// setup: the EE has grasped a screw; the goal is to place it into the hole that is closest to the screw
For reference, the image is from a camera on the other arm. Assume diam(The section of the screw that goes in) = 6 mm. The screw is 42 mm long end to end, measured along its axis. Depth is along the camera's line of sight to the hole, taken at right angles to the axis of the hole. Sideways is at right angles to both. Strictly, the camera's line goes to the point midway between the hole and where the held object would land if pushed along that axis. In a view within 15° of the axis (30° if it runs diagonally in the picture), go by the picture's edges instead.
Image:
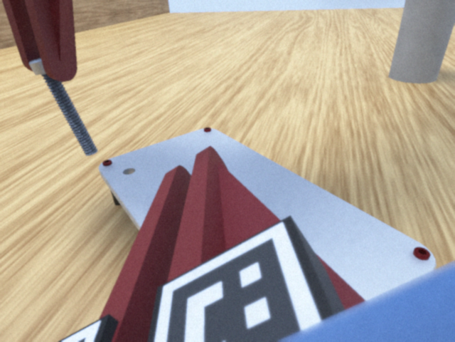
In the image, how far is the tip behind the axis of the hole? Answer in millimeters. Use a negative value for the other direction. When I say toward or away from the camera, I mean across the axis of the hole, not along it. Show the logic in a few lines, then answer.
Tip at (91,153), hole at (129,171)
Gap along the axis ≈ 15.9 mm
Pushed straight in, it lands at (101,182)
Its miss has a component of 3.4 px toward the viewer
Scale that way ≈ 1.01 px/mm
Offset = 3.4 / 1.01 = 3.4 mm
Answer: -3.4
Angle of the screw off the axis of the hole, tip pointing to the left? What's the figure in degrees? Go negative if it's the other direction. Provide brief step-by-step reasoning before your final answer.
Tip at (91,153)
30 mm back along its center line: (57,89)
If it were straight, that would be at (70,87)
The difference has a component of 14.0 px to the left
At about 2.74 px/mm, that's 14.0 / 2.74 = 5.1 mm
Its back end leans asin(5.1 / 30) = 10° that way, so its tip points to the right
Answer: -10
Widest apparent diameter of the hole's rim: 13 px
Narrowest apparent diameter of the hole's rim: 6 px
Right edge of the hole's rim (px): (135,169)
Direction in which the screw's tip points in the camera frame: [0.23, 0.82, 0.52]
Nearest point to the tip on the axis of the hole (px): (121,143)
